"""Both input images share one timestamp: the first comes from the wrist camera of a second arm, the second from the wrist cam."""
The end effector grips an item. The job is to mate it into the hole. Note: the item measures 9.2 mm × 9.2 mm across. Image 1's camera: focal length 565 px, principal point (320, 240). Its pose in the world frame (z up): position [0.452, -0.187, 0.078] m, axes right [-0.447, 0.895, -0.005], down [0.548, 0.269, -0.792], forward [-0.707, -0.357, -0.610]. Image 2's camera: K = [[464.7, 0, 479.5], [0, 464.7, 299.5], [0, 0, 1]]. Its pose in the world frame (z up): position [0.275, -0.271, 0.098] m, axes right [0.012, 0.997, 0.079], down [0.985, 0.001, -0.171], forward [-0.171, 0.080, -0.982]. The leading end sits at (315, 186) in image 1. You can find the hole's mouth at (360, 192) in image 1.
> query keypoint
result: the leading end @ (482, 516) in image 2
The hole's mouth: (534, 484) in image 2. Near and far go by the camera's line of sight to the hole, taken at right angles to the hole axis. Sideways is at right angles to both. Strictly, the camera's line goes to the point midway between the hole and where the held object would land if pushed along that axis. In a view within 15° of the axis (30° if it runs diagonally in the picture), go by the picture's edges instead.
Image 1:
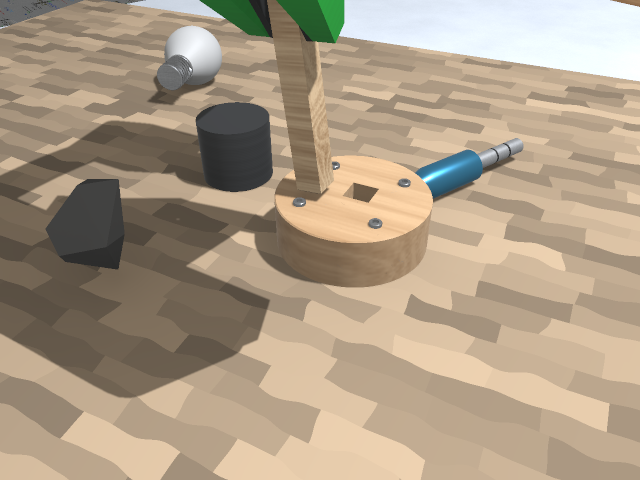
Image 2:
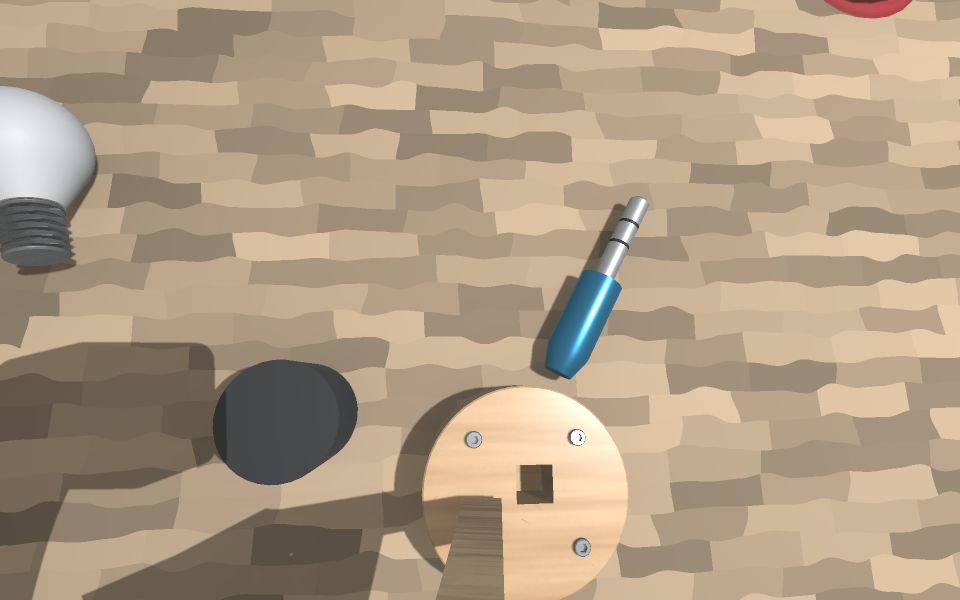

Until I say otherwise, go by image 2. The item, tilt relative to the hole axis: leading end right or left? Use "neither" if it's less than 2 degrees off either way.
Right
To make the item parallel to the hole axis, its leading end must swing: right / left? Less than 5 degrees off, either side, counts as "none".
Left
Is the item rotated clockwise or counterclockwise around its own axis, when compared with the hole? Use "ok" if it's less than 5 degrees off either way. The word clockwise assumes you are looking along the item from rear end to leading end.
ok
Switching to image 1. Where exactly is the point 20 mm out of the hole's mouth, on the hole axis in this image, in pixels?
(363, 139)
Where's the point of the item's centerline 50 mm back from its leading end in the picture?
(295, 35)
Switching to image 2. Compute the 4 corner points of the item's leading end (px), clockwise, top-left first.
(466, 498), (499, 499), (498, 534), (465, 533)
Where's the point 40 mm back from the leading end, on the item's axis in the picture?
(474, 591)
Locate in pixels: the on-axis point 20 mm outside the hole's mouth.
(552, 504)
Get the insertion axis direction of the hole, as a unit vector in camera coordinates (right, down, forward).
[-0.08, 0.17, 0.98]
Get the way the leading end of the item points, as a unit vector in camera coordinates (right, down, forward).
[0.04, 0.16, 0.99]
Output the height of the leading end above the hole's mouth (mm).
2 mm
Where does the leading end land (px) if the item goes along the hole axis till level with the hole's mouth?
(481, 513)
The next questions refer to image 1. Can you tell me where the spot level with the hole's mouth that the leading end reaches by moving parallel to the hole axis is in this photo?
(316, 192)
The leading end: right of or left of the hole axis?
Left
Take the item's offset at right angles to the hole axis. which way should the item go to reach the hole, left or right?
right
